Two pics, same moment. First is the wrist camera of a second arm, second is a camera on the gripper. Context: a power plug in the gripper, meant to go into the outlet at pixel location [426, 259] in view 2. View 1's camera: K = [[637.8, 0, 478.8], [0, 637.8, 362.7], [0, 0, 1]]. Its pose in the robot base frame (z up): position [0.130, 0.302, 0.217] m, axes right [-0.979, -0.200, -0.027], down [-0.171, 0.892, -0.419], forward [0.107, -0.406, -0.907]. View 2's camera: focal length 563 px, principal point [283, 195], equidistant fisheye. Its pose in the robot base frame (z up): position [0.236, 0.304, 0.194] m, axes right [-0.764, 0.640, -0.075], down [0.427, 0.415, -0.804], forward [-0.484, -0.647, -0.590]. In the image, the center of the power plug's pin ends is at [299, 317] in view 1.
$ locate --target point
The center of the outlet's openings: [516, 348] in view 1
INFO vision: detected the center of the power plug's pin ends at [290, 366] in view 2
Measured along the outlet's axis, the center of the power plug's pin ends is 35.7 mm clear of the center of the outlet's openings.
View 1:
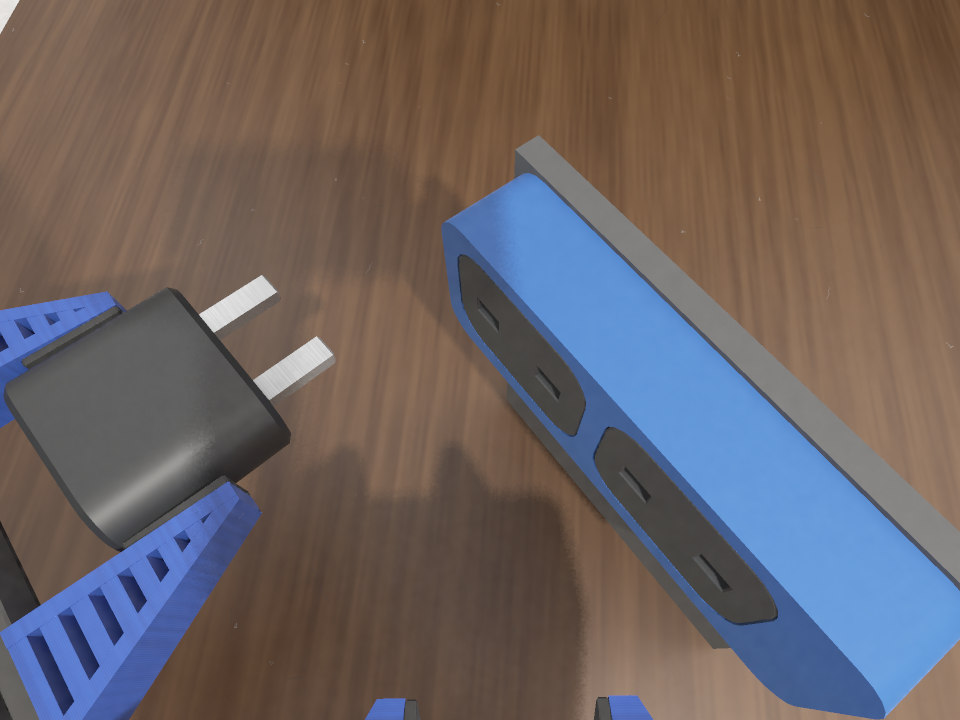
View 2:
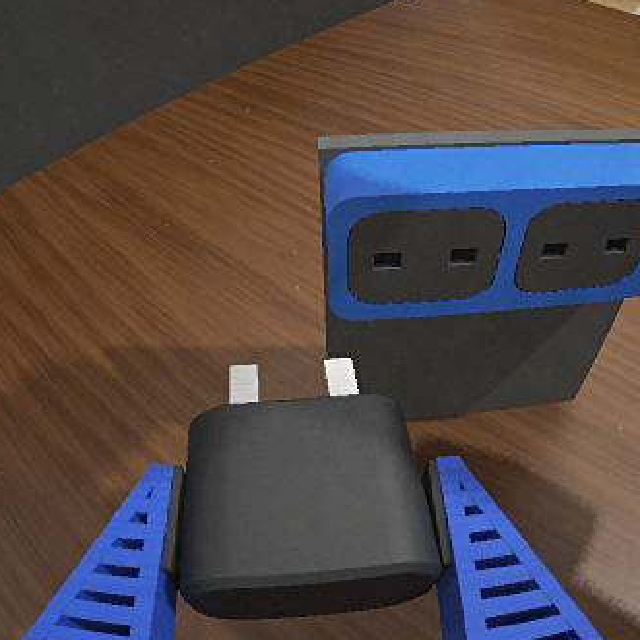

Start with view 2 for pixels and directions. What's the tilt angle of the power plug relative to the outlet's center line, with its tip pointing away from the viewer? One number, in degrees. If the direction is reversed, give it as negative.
4
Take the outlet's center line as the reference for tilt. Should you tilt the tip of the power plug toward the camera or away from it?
toward
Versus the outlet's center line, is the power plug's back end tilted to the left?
no
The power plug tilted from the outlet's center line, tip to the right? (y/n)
no
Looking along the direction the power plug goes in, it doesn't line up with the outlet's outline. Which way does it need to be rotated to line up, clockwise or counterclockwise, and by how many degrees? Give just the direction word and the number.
counterclockwise 2
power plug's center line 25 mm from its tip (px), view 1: [206, 379]
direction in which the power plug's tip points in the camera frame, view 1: [0.74, -0.58, 0.34]
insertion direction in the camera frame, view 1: [0.80, -0.55, 0.23]
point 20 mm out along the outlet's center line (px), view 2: [437, 311]
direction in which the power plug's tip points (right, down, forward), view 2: [-0.06, -0.52, 0.85]
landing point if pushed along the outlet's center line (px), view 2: [293, 263]
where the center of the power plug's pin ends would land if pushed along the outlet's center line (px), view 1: [423, 240]
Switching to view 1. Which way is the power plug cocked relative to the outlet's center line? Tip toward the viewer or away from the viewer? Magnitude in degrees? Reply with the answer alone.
7° away
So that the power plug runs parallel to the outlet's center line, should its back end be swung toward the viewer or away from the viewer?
away
